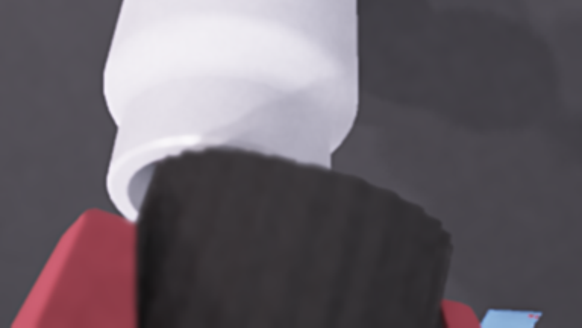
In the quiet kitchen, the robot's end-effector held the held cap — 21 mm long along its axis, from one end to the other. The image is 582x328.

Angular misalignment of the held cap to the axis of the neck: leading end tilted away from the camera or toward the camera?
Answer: Toward

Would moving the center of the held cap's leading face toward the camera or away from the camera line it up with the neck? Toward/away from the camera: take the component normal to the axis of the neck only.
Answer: Away

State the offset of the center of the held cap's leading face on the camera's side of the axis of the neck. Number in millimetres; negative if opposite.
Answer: 10.8

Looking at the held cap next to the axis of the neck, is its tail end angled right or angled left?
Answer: Left

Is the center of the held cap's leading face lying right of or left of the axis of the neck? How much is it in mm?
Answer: Right, 10.7 mm

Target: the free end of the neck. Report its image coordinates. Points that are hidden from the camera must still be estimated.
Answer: (217, 204)

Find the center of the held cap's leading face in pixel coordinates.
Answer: (301, 218)

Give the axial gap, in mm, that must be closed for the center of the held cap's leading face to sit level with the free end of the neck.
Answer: 7.4 mm
